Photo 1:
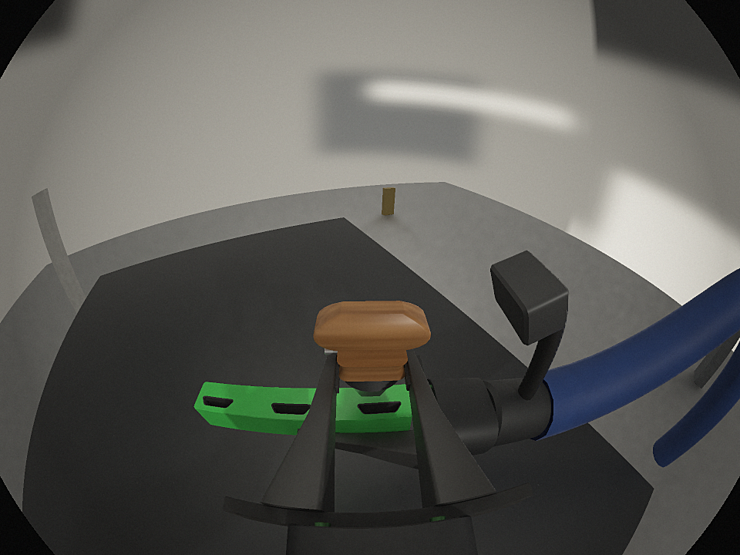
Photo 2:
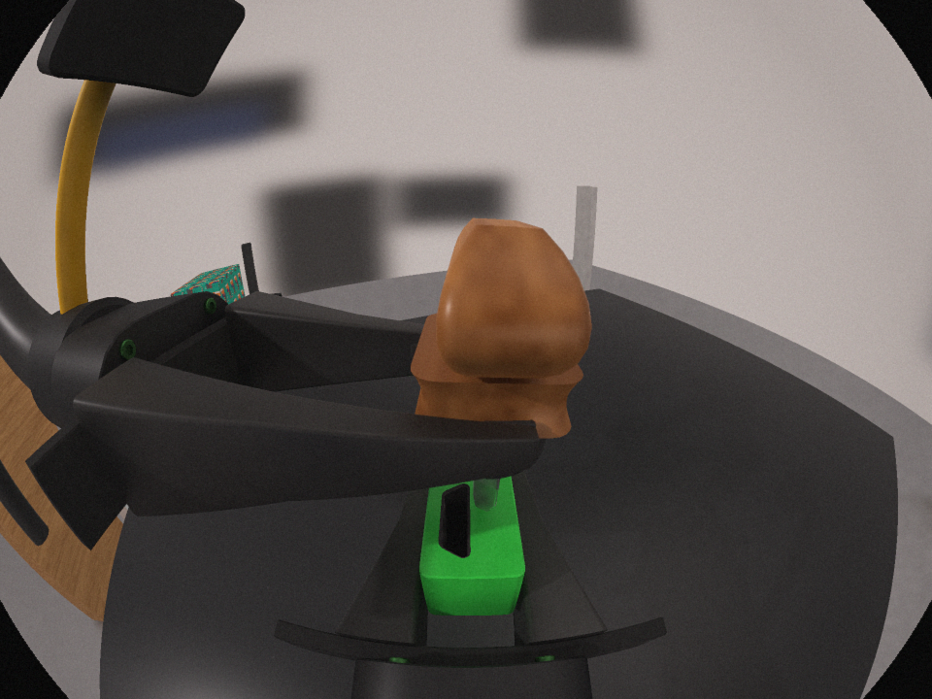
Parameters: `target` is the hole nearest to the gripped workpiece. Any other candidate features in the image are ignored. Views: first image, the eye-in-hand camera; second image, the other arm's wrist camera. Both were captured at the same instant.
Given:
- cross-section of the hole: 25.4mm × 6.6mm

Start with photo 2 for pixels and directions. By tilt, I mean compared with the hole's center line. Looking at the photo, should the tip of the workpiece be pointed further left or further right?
It should be pointed further right.

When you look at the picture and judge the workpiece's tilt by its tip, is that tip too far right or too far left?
The tip is too far left.

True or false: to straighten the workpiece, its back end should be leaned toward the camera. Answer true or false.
false

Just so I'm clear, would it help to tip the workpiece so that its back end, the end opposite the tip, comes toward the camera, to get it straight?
No

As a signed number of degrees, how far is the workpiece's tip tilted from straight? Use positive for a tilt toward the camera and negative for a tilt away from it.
-4°

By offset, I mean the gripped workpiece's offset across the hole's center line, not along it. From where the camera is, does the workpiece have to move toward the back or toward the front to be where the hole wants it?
front

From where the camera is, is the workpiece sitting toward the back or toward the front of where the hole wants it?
back

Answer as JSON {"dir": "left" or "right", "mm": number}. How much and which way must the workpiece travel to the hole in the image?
{"dir": "left", "mm": 6.8}

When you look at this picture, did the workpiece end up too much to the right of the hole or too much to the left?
right
